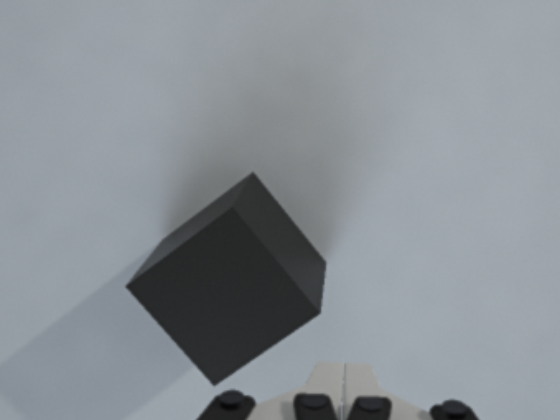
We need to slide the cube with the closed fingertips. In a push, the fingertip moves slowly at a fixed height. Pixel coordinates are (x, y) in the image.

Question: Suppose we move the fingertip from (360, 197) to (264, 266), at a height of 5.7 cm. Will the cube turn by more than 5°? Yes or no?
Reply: No
